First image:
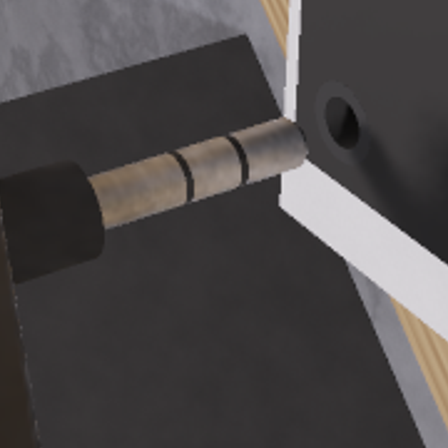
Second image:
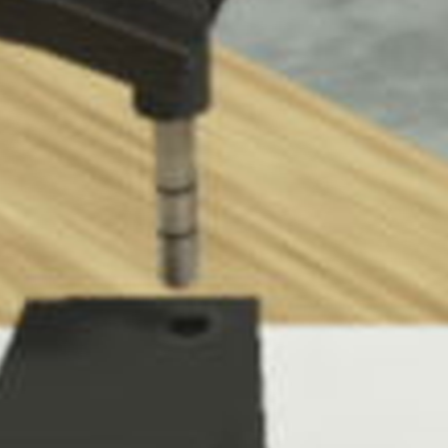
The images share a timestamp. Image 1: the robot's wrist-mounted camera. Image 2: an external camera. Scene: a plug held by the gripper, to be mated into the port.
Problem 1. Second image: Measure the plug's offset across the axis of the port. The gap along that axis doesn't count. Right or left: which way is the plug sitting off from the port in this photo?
left
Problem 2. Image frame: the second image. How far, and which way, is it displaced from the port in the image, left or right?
1 mm left
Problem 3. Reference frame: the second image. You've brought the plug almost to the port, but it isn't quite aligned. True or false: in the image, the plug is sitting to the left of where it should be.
True
